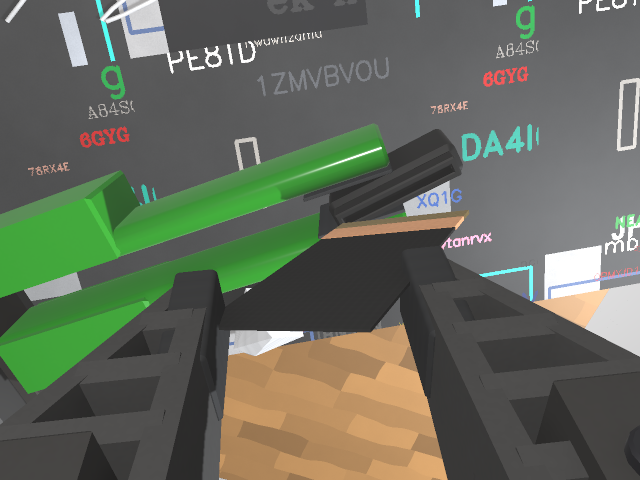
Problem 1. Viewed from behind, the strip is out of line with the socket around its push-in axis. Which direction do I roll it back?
Counterclockwise
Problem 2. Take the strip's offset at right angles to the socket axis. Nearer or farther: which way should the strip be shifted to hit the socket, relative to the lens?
Farther
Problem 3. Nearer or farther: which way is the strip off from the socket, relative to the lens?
Nearer
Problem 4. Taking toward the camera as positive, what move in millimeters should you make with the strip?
-2.4 mm
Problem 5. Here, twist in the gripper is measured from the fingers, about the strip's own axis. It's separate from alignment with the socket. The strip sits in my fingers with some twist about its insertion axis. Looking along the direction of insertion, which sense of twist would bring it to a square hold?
Clockwise
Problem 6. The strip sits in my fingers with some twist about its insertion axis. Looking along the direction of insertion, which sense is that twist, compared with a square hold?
Counterclockwise
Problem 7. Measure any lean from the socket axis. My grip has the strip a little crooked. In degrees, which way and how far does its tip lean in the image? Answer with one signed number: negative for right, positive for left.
-24°
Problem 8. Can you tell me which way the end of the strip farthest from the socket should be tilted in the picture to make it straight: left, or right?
Right
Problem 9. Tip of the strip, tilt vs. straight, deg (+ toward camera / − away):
-11°
